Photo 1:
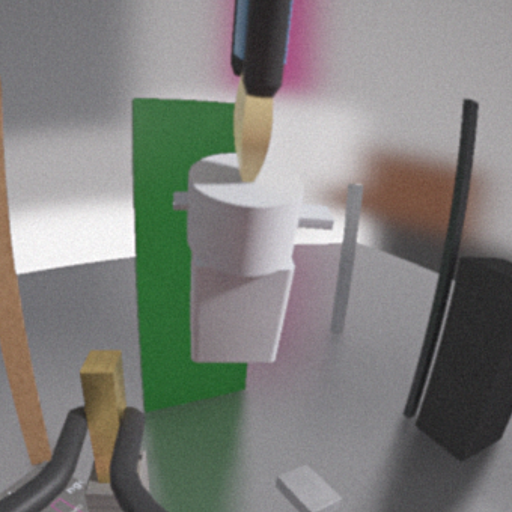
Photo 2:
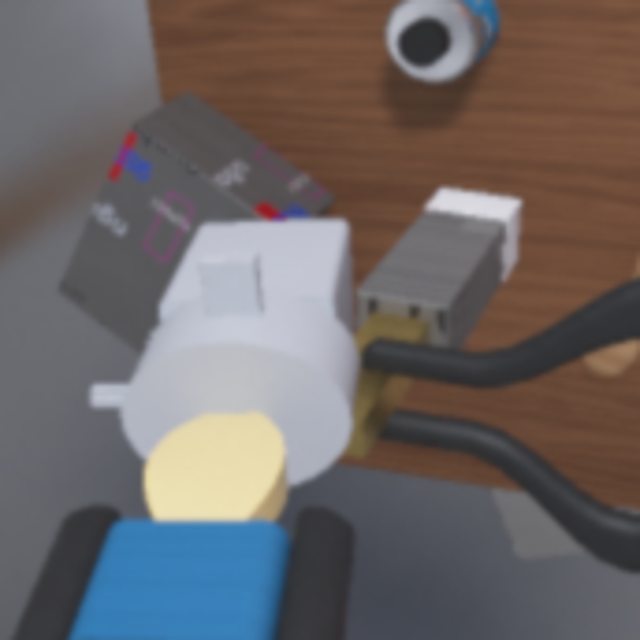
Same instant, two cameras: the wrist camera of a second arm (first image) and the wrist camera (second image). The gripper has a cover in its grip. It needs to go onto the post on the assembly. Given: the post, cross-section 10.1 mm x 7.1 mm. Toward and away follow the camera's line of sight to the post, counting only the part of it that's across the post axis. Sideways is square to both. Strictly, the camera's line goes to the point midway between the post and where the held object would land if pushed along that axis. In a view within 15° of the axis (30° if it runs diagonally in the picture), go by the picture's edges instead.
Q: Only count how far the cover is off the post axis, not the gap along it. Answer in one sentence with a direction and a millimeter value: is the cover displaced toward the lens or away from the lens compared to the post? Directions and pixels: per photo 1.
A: It is displaced 2.1 mm away from the lens.

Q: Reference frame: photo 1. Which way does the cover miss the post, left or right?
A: right

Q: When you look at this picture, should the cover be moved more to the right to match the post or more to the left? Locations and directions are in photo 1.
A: left

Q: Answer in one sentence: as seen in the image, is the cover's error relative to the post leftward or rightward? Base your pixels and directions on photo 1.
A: Its error is rightward.

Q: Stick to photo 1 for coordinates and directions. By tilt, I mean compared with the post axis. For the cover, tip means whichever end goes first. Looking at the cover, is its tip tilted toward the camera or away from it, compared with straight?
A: away
